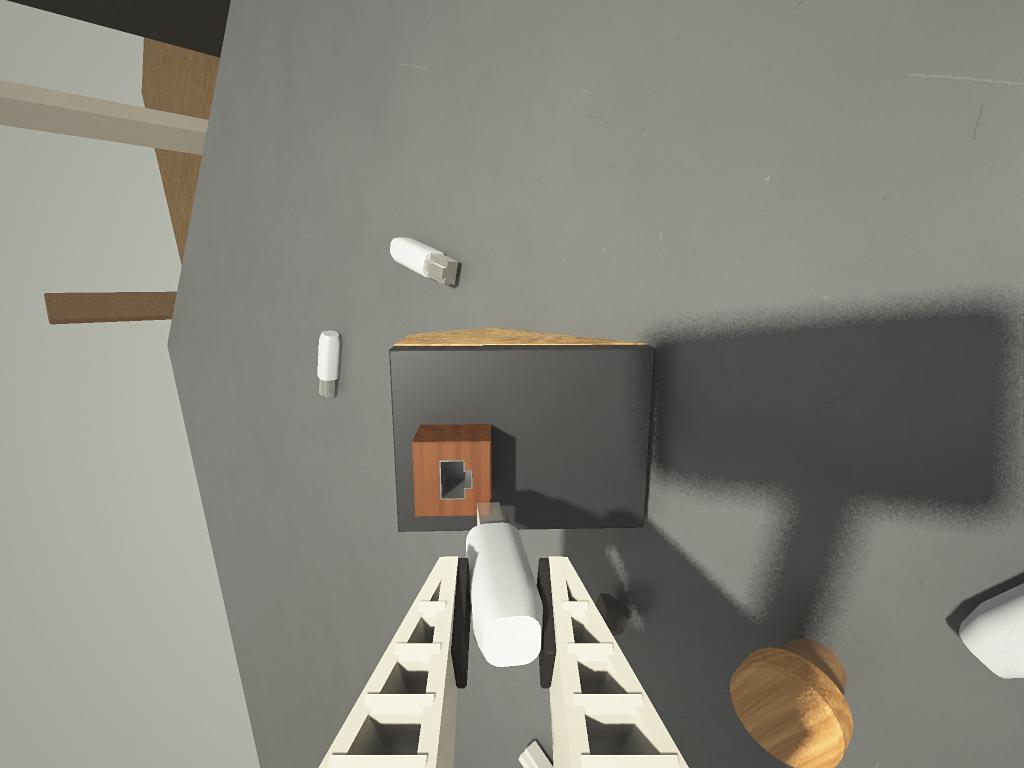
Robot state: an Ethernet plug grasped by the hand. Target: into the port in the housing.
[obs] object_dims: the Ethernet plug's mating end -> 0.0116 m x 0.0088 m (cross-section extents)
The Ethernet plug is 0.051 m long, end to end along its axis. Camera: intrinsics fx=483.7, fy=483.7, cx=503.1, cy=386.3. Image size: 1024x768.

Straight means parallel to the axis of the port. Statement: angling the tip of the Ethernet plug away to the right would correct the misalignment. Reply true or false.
true

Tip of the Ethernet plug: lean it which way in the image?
Right

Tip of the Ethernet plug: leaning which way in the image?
Left

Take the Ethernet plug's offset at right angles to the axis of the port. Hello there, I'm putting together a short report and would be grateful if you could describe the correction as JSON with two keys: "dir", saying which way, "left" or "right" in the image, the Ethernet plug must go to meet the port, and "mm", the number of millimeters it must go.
{"dir": "left", "mm": 11.6}

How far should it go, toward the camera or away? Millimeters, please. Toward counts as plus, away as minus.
+8.9 mm

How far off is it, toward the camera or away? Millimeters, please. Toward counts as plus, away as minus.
-8.9 mm

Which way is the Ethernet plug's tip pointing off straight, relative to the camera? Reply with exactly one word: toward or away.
away
